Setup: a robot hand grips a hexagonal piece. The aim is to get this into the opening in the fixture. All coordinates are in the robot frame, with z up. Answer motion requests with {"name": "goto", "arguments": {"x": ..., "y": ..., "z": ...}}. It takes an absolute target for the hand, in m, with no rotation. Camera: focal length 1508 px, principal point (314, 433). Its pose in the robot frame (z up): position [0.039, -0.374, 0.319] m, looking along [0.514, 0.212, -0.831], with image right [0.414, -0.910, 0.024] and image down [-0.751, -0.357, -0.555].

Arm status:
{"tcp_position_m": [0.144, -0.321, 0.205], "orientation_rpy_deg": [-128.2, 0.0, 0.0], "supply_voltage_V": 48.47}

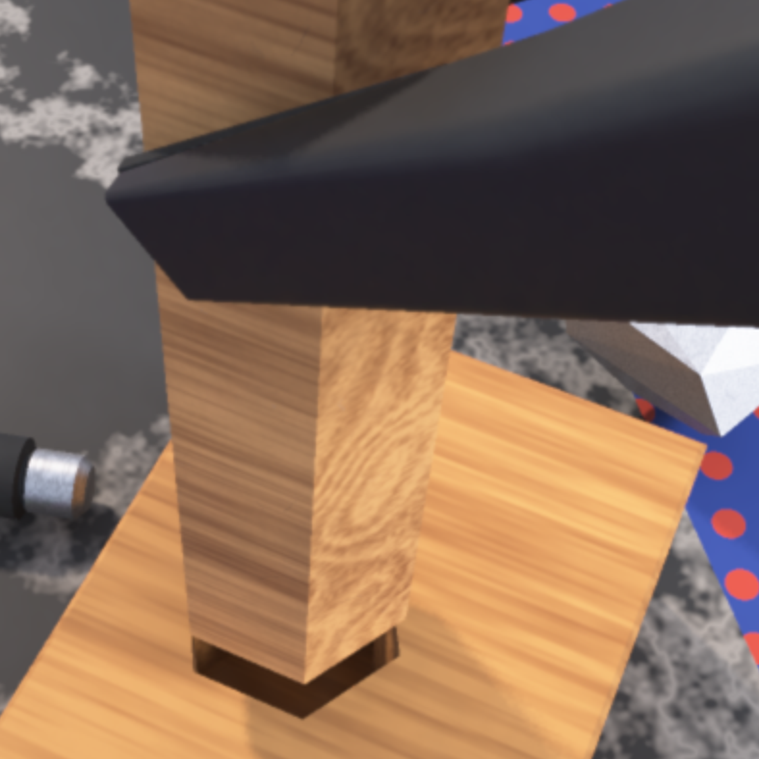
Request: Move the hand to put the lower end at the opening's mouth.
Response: {"name": "goto", "arguments": {"x": 0.144, "y": -0.321, "z": 0.193}}
